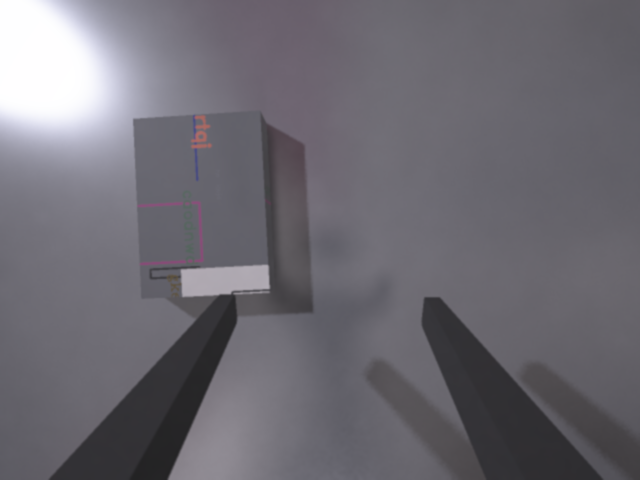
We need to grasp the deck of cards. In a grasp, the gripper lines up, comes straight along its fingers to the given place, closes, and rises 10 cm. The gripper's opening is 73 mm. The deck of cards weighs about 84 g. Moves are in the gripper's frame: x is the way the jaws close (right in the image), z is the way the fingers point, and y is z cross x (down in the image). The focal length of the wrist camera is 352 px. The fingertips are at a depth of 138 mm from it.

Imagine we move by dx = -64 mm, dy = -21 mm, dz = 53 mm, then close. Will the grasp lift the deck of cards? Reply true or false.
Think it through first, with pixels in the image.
Open fingertips: (137, 217) and (276, 219)
Their height above the table: 9 mm
Way in: clear.
The fingers overlap it by 12 mm from their tips.
Width at the pads: 64 mm
Once gripped, the pads press on it head-on.
Weight: about 84 g
Center of mass: (206, 206)
The pads can hold that.
Answer: true

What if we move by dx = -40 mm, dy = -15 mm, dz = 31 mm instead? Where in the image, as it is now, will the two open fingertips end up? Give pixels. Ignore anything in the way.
(166, 243) and (322, 245)

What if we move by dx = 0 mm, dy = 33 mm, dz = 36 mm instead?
(258, 327) and (399, 329)
